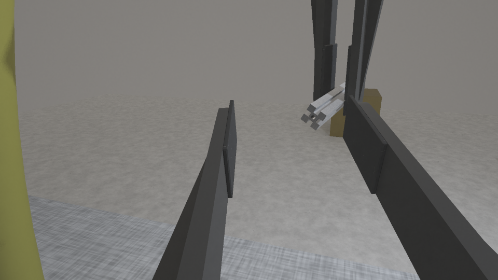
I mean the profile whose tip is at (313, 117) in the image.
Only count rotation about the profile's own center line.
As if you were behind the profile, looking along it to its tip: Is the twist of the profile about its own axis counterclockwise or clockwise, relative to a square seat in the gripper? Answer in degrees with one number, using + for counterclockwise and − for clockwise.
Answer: 31

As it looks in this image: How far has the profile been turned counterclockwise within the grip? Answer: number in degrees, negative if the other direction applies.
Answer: -31
